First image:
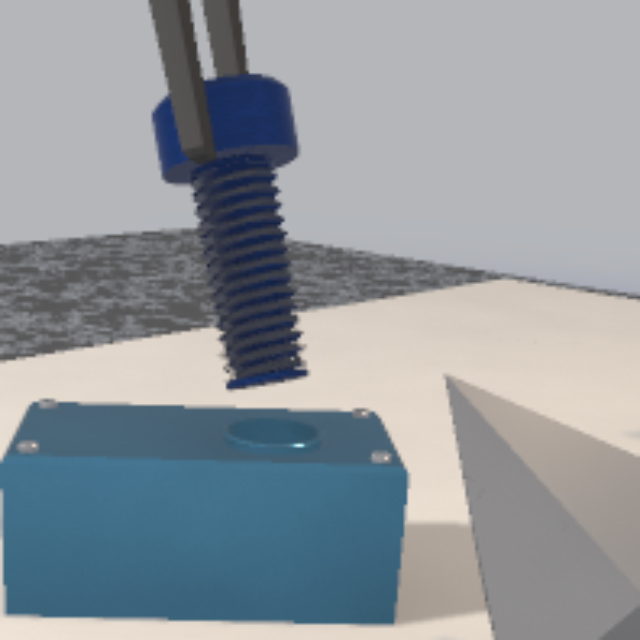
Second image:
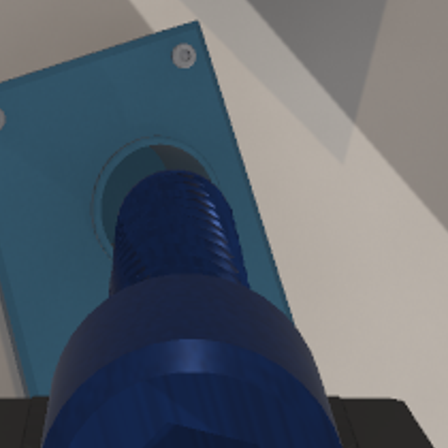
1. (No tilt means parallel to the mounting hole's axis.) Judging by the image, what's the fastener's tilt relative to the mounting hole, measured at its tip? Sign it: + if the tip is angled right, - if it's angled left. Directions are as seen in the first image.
13°
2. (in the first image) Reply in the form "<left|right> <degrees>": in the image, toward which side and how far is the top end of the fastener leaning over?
left 13
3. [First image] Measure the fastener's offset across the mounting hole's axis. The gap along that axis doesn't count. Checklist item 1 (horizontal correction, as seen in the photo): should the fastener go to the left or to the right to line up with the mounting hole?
Right
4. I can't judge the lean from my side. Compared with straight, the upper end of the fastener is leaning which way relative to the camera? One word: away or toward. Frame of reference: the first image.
away
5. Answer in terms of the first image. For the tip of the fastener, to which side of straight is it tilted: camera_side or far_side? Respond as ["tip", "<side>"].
["tip", "camera_side"]
